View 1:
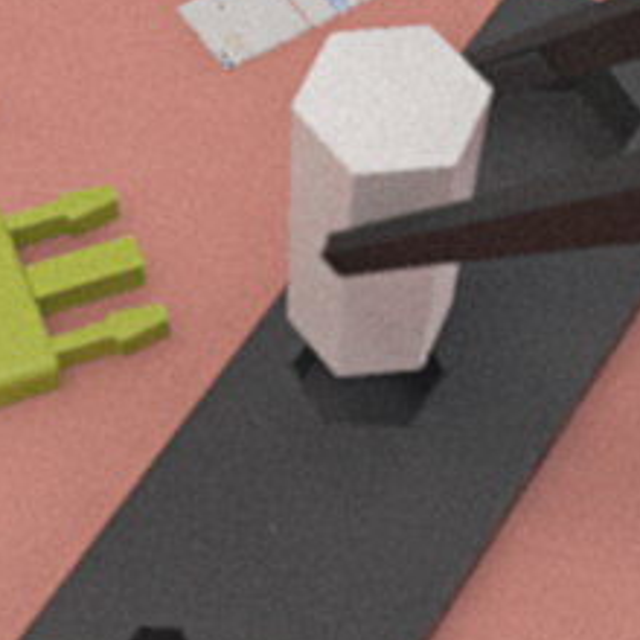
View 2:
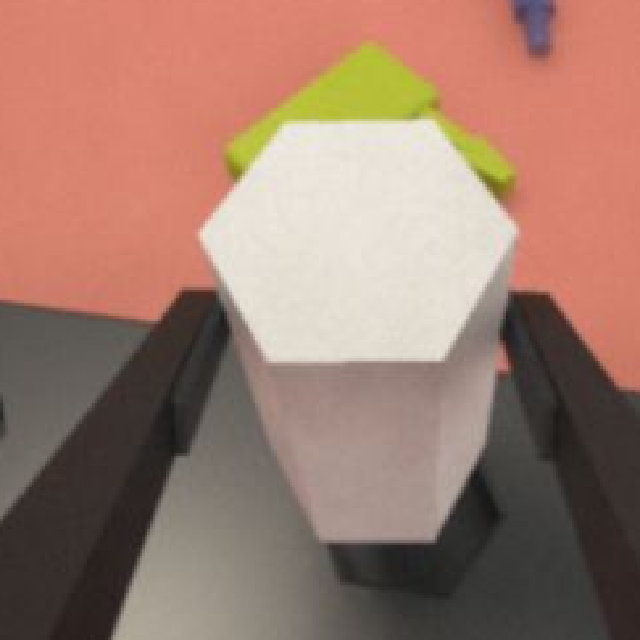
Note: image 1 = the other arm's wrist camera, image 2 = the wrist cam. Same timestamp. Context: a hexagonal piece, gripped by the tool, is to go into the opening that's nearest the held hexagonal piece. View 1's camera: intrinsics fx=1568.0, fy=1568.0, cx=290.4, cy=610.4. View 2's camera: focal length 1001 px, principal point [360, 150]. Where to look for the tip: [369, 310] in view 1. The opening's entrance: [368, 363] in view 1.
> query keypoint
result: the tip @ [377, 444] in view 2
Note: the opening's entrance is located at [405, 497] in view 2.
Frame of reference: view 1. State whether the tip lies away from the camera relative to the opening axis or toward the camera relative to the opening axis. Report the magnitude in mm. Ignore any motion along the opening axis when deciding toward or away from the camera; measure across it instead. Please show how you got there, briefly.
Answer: View 1: tip at [369, 310], opening at [368, 363]
View 2: tip at [377, 444], opening at [405, 497]
Let g be the gap along the axis, d the offset away from view 1's camera, and s the offset to the right in view 1
s ≈ -1.0 mm
In view 1 it looks 9.0 mm out along the axis: 0.54 g + 0.84 d = 9.0
In view 2 it looks -4.1 mm across the axis (right is positive): 0.94 d + 0.34 s = -4.1
Solving: g = 22.9 mm, d = -4.0 mm
So: 4.0 mm toward
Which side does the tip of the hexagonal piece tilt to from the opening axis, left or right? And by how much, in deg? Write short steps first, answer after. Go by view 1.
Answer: Tip at [369, 310]
50 mm back along its center line: [390, 116]
If it were straight, that would be at [394, 110]
The difference has a component of 3.5 px left
At about 7.02 px/mm, that's 3.5 / 7.02 = 0.5 mm
Its back end leans asin(0.5 / 50) = 1° that way, so its tip points right
So: 1° right
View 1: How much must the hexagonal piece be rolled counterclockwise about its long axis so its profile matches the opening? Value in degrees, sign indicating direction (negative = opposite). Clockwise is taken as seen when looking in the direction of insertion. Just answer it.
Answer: -9
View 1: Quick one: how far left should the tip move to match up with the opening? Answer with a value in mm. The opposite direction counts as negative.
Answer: -1.0
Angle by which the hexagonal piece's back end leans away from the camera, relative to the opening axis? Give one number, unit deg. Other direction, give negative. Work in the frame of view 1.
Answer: -1
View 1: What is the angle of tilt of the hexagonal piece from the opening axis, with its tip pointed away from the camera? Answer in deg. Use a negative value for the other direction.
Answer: 1
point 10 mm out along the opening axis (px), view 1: [372, 333]
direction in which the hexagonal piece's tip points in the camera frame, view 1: [-0.01, 0.37, 0.93]
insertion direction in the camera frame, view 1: [-0.02, 0.39, 0.92]
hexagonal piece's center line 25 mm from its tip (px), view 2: [369, 366]
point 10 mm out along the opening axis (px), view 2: [406, 475]
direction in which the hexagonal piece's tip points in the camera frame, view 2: [0.05, 0.59, 0.81]
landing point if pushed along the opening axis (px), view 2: [378, 497]
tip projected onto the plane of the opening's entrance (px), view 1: [360, 381]
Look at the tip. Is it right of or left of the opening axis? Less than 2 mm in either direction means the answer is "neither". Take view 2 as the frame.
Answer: left
